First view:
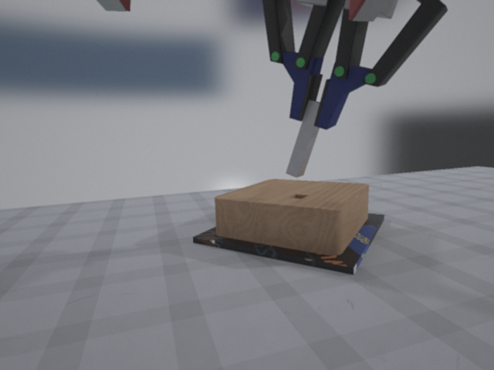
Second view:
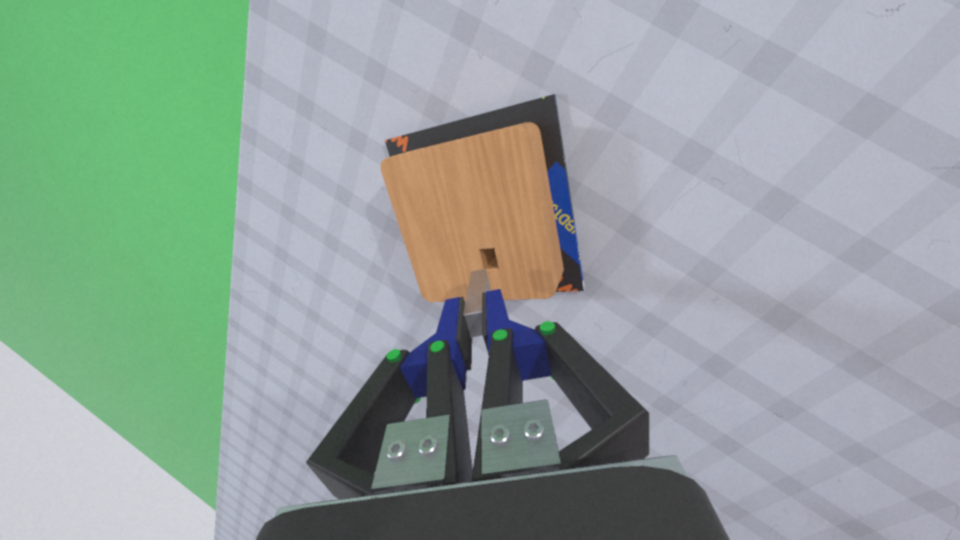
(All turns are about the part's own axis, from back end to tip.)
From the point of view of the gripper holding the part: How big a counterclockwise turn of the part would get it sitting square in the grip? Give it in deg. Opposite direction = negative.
0
